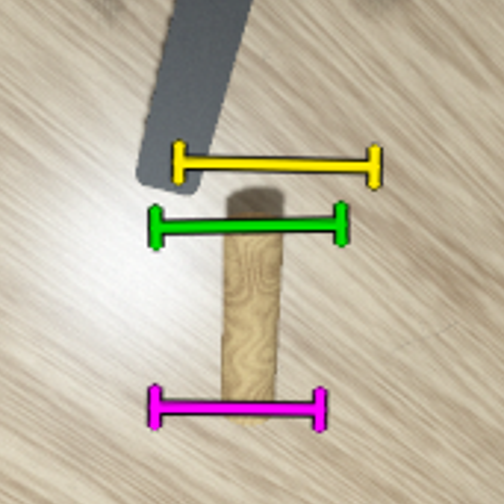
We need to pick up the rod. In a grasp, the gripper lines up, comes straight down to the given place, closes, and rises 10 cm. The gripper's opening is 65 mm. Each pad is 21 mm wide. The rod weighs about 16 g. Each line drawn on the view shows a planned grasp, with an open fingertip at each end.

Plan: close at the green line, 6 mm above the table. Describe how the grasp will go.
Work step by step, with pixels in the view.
Open fingertips: (155, 227) and (341, 224)
Way in: clear.
The fingers overlap it by 15 mm from their tips.
Width at the pads: 20 mm
Once gripped, the pads press on it head-on.
Weight: about 16 g
Center of mass: (250, 322), 35 mm horizontally from the middle of where it's gripped
The pads can hold that.
Answer: It's held firmly, and lifts cleanly.
